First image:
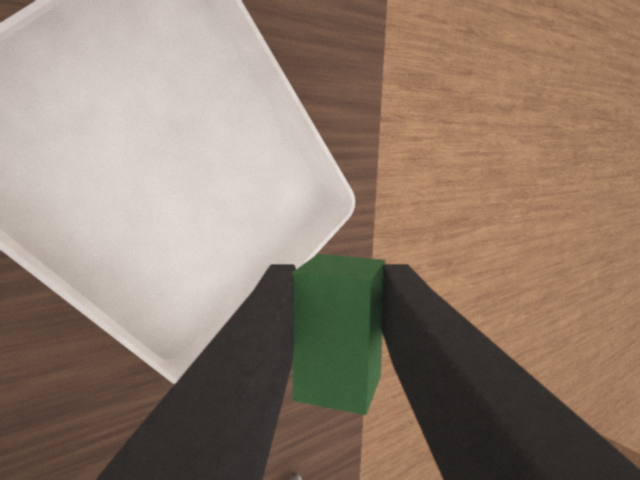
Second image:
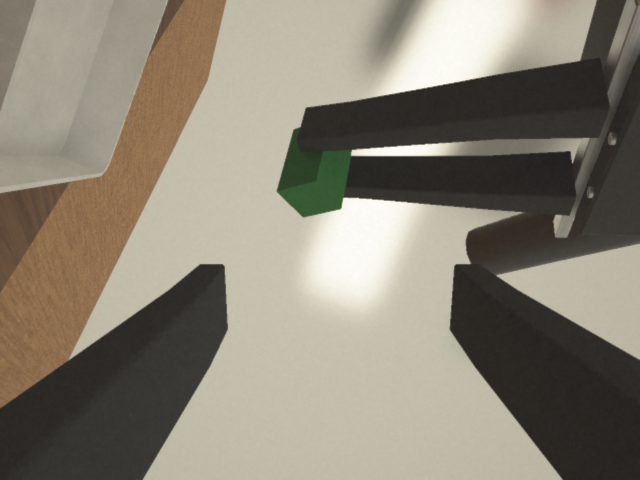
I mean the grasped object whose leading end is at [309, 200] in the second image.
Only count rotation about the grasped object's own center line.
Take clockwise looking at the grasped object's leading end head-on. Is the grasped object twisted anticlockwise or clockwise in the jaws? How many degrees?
18.1 degrees anticlockwise
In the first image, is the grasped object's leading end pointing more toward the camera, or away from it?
away
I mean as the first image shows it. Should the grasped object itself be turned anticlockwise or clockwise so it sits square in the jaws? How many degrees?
18.1 degrees anticlockwise
